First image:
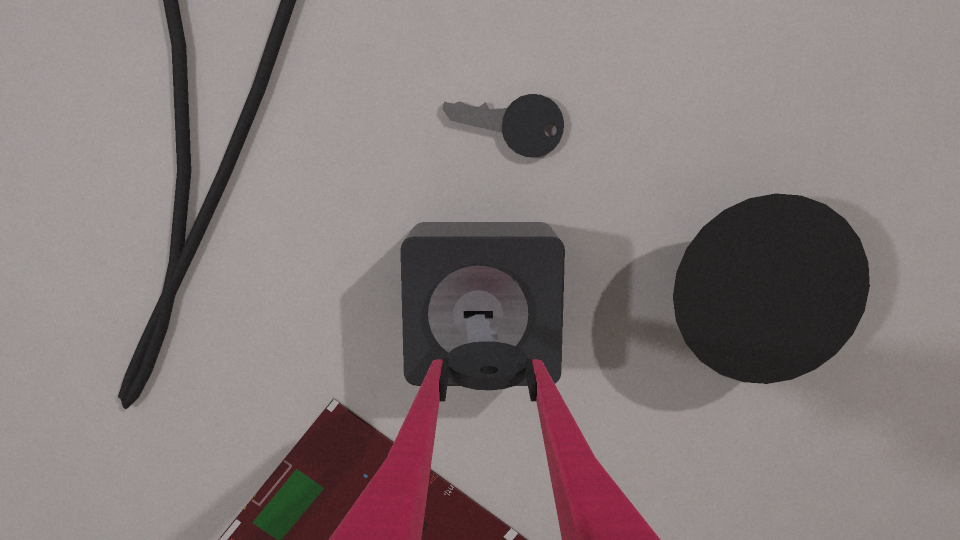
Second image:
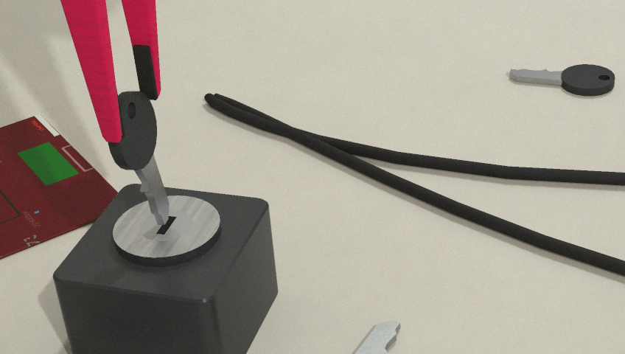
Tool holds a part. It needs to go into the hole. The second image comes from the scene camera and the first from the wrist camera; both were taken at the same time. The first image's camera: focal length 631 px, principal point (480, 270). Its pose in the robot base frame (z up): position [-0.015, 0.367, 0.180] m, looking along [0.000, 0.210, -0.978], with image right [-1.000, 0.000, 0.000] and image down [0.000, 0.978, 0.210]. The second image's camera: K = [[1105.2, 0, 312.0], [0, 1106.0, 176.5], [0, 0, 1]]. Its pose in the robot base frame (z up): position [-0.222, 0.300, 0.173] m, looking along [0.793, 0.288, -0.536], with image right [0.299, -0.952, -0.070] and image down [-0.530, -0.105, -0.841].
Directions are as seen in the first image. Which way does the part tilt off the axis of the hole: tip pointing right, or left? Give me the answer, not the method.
Left

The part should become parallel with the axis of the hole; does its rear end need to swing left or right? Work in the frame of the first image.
Left

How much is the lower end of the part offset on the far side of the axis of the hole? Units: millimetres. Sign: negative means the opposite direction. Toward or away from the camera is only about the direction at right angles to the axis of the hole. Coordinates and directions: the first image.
0.6

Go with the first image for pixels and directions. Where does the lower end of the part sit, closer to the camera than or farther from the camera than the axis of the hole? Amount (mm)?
0.6 mm farther

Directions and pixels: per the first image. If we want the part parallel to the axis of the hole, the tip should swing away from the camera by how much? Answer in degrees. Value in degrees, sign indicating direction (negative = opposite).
6

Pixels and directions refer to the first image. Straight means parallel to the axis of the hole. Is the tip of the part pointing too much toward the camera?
Yes
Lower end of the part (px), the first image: (480, 318)
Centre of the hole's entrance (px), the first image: (478, 314)
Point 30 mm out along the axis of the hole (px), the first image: (477, 351)
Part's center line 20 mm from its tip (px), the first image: (484, 349)
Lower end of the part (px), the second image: (162, 222)
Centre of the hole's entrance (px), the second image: (166, 225)
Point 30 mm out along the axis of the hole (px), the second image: (149, 124)
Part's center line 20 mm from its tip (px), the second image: (141, 157)
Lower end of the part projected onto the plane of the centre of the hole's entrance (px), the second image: (163, 226)
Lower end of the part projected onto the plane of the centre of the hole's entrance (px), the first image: (480, 316)

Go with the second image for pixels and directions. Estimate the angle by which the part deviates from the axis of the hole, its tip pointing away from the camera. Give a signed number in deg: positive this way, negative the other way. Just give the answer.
0
